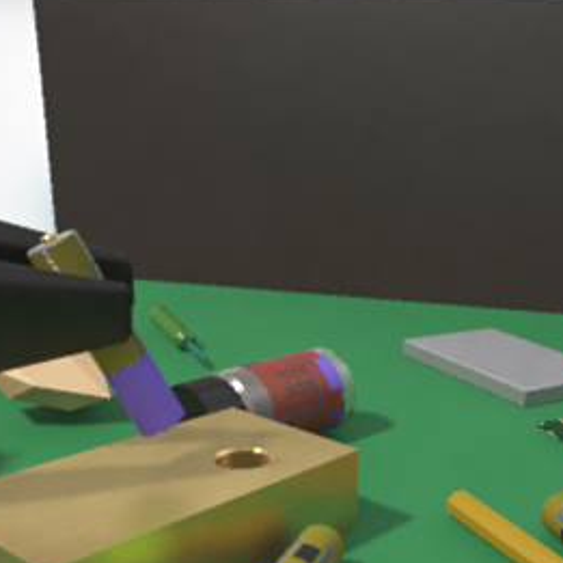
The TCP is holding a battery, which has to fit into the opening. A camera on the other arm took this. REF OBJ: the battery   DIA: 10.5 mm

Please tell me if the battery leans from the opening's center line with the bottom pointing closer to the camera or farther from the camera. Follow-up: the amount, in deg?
Farther, 1 degree

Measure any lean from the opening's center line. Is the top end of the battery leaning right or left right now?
Left

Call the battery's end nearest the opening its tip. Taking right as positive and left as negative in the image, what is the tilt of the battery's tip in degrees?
26°

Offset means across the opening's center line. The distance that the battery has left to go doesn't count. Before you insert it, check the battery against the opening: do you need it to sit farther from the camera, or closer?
Farther

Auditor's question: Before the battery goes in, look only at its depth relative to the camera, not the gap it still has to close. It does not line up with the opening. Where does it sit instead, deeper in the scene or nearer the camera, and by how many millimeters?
Nearer the camera, 2.8 mm

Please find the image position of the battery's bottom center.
(163,424)

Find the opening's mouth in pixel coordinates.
(243,458)

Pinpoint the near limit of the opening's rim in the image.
(244,468)

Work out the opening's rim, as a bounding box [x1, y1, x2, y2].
[215, 448, 270, 468]

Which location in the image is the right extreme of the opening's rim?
(270,456)

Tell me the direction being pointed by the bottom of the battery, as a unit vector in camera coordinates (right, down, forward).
[0.39, 0.82, 0.42]

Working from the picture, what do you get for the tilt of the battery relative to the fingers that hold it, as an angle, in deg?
62 degrees

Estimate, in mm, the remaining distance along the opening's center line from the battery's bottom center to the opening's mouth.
9.9 mm

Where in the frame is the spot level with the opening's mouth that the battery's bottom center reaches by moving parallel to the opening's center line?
(166,466)

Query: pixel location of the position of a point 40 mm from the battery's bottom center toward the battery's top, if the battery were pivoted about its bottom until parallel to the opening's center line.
(152,239)
